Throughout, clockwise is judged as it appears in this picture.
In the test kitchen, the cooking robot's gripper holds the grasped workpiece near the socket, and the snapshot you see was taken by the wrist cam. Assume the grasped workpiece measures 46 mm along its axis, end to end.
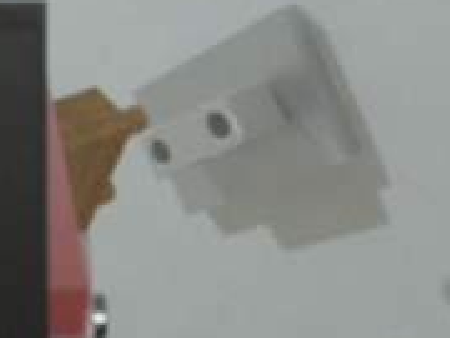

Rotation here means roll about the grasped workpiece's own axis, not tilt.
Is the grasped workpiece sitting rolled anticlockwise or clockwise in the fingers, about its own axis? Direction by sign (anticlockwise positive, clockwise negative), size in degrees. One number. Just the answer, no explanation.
-26
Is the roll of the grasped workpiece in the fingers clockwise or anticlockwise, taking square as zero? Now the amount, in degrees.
26° clockwise
